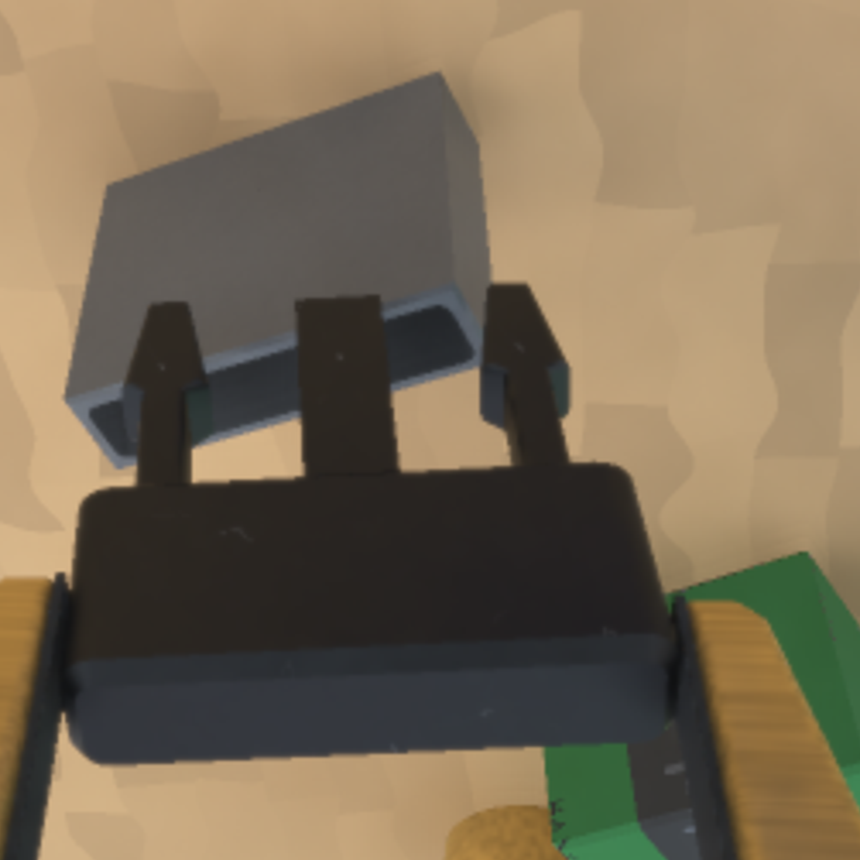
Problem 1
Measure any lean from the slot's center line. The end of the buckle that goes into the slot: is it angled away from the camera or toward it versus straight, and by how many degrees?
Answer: Away from the camera, 3°

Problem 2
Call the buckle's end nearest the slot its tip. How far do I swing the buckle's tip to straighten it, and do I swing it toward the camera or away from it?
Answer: 3°, toward the camera

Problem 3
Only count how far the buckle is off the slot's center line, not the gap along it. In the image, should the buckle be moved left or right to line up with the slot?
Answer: Left

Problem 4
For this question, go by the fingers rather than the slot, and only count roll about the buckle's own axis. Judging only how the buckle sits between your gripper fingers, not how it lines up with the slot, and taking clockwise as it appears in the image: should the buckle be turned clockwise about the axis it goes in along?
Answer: Yes

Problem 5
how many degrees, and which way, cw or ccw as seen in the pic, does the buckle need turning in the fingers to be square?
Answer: 2° cw

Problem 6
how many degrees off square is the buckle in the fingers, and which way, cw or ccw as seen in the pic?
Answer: 2° ccw

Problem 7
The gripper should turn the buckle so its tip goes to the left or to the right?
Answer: So the tip goes to the right.

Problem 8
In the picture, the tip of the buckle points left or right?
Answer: left

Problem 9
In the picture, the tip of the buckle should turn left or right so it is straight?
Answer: right

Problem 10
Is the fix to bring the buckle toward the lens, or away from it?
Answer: Away from the lens, 11 mm.

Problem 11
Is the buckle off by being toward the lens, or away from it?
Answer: Toward the lens, 11 mm.

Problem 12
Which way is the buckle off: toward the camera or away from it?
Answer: Toward the camera, 11 mm.

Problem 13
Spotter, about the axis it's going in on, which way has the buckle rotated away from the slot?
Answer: Clockwise

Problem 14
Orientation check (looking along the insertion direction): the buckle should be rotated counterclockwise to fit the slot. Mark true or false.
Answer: True
